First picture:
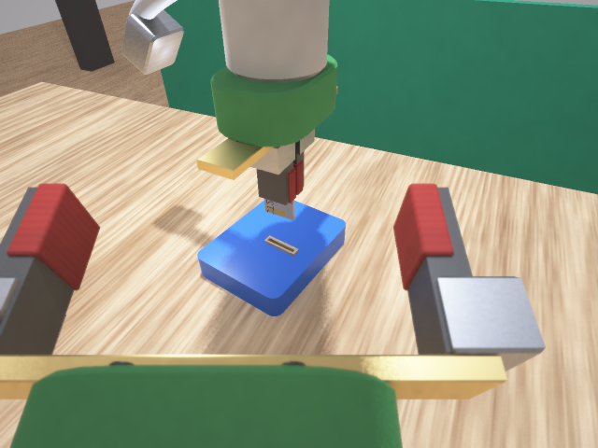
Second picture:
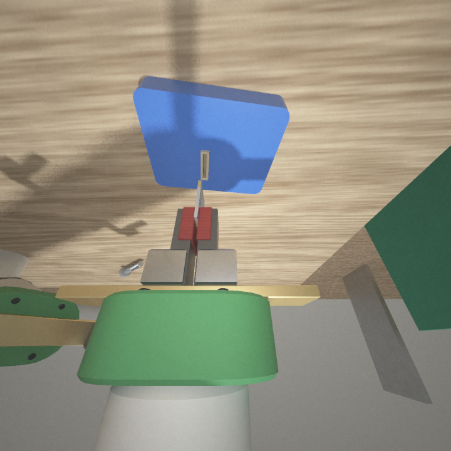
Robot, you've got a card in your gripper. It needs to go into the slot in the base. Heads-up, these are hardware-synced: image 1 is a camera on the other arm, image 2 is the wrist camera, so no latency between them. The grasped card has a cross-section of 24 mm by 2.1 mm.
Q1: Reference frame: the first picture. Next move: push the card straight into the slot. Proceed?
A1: Not yet. Turn the card 7 deg clockwise, as seen from its rear end. Then slide it straight in.
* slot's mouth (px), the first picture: (281, 244)
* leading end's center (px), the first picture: (279, 215)
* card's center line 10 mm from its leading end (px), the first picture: (279, 204)
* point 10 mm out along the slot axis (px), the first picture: (280, 235)
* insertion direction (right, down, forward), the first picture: [0.01, 0.77, 0.64]
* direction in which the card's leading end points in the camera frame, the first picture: [0.00, 0.77, 0.64]
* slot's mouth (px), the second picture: (204, 167)
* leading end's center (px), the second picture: (201, 192)
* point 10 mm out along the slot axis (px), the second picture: (203, 175)
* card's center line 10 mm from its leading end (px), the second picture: (200, 202)
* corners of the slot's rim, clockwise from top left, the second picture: (203, 154), (206, 154), (205, 178), (202, 178)
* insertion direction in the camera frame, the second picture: [0.01, -0.83, 0.56]
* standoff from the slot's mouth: 29.6 mm
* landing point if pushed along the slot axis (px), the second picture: (204, 167)
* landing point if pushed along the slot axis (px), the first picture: (281, 244)
